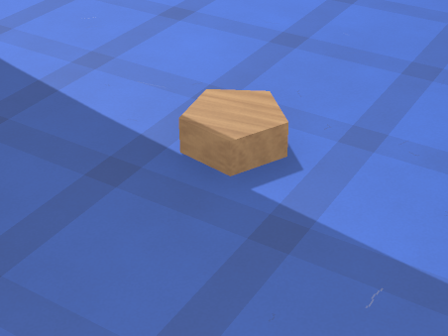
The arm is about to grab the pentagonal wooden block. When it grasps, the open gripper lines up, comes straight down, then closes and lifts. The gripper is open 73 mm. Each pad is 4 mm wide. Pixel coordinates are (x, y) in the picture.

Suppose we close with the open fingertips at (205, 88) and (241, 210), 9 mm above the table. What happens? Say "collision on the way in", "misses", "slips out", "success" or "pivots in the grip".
success
